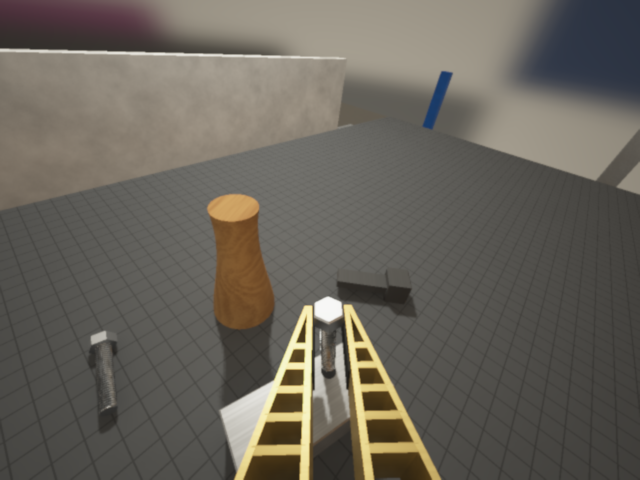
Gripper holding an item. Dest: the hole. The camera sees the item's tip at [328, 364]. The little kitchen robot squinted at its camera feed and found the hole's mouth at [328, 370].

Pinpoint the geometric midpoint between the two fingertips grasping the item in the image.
[328, 316]
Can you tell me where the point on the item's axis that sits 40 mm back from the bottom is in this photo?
[328, 319]
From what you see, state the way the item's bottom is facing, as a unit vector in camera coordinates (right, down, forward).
[0.02, 0.79, 0.61]
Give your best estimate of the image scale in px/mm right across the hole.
1.9
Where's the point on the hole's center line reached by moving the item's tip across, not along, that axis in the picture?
[328, 370]
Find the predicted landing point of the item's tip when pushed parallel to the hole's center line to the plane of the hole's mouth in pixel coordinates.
[328, 365]
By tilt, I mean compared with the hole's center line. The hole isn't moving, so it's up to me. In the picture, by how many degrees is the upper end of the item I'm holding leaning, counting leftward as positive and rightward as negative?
7°
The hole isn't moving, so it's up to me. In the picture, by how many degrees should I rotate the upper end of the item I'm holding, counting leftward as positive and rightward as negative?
-7°
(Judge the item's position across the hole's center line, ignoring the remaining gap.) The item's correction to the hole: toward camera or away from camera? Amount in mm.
Toward camera, 3 mm.
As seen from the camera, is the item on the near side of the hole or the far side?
far
